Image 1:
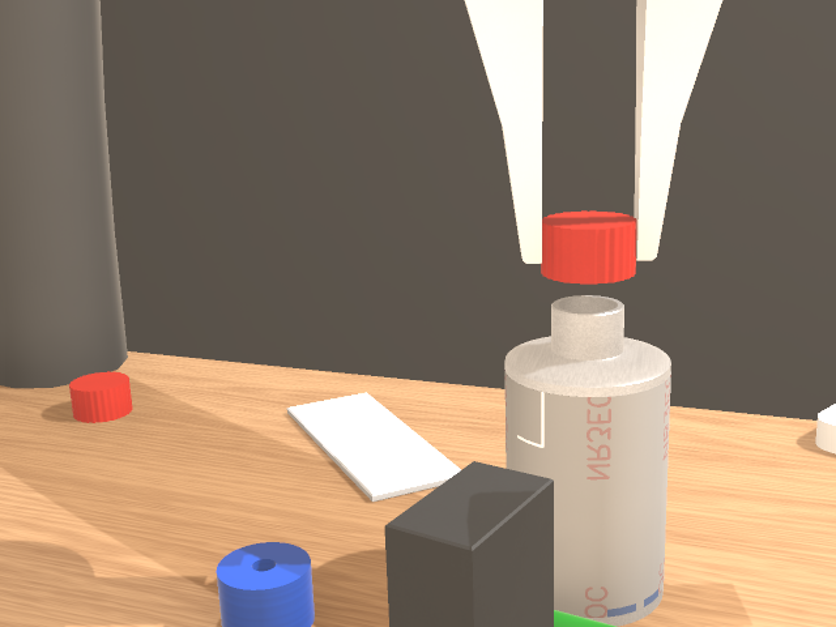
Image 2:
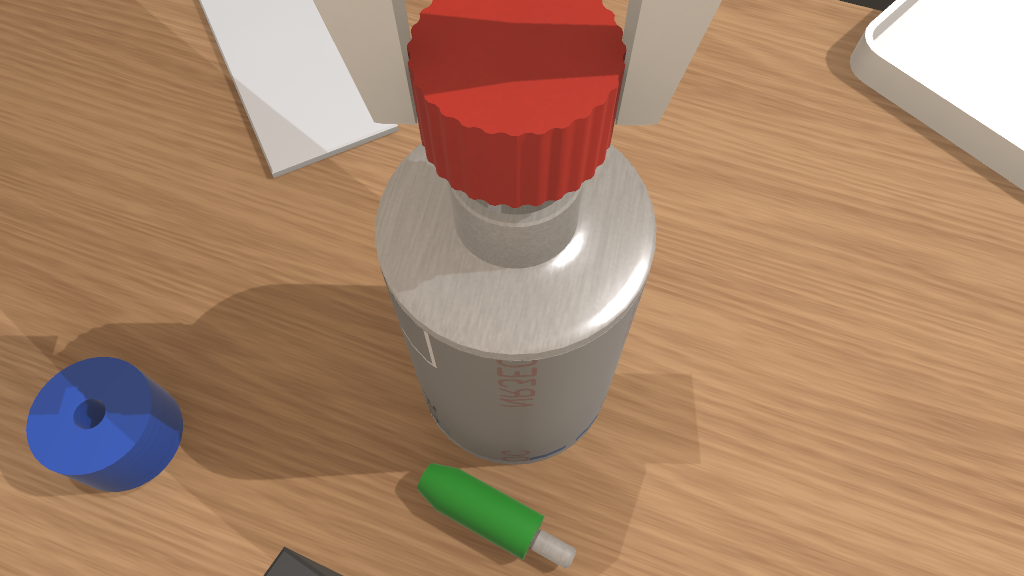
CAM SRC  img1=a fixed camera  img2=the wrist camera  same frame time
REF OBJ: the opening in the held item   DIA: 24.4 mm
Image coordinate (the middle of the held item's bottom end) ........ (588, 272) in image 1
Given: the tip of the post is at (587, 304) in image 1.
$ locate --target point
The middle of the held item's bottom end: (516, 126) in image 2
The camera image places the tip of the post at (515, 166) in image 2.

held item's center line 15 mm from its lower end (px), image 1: (588, 225)
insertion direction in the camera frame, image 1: [0.03, 0.96, 0.28]
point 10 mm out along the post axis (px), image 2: (516, 128)
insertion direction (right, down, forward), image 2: [0.00, 0.44, 0.90]
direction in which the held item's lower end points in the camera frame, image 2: [0.00, 0.44, 0.90]
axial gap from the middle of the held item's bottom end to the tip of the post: 10.6 mm
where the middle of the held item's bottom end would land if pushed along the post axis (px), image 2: (515, 166)
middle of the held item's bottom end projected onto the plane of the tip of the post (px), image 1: (587, 304)
